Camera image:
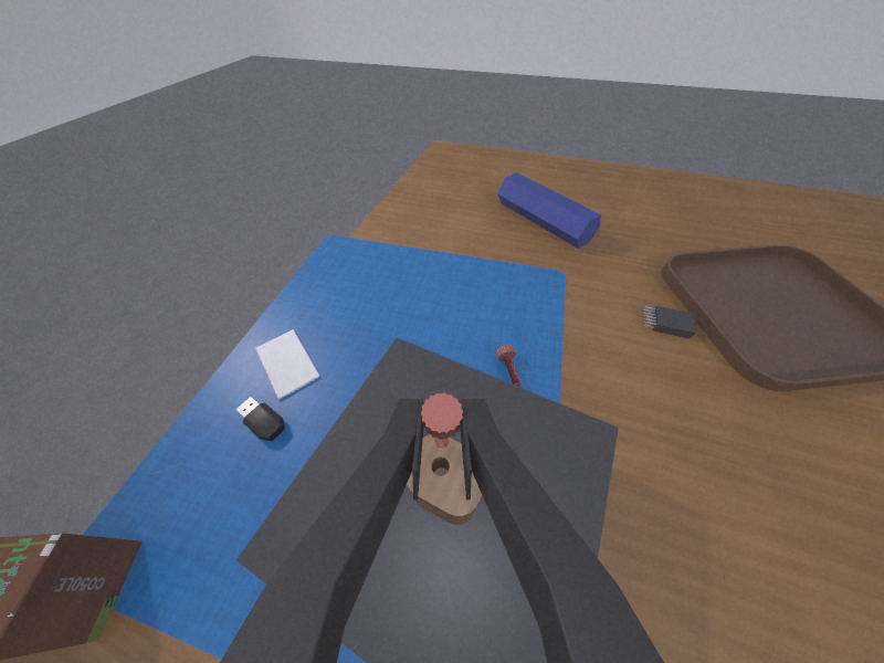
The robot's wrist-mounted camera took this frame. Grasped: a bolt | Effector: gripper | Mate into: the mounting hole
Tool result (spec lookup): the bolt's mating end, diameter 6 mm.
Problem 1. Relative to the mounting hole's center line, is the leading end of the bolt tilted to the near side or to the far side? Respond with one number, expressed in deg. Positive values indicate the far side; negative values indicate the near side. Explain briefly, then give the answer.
If it were straight, the bolt would be seen about 18° from end-on
It's seen about 18° from end-on
Its top leans 18 - 18 = 0°
=> 0
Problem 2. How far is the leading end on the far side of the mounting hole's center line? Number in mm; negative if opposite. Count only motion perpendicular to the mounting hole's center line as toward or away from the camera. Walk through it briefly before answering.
Leading end at (442, 441), mounting hole at (440, 466)
Gap along the axis ≈ 4.0 mm
Pushed straight in, it lands at (442, 444)
Its miss has a component of 21.5 px to the far side
Scale that way ≈ 2.46 px/mm
Offset = 21.5 / 2.46 = 8.7 mm
=> +8.7
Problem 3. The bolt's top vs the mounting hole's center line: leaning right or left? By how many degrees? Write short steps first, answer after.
Leading end at (442, 441)
30 mm back along its center line: (442, 412)
If it were straight, that would be at (440, 412)
The difference has a component of 2.0 px right
At about 2.93 px/mm, that's 2.0 / 2.93 = 0.7 mm
Its top leans asin(0.7 / 30) = 1° that way, so its leading end points left
=> 1 degree right
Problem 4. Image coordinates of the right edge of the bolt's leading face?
(448, 440)
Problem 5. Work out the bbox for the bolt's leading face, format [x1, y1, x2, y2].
[435, 434, 448, 448]
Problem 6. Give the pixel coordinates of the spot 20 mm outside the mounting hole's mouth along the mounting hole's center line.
(438, 451)
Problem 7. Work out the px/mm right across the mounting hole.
2.4
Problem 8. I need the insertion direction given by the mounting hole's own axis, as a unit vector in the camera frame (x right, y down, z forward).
[0.02, 0.61, 0.79]
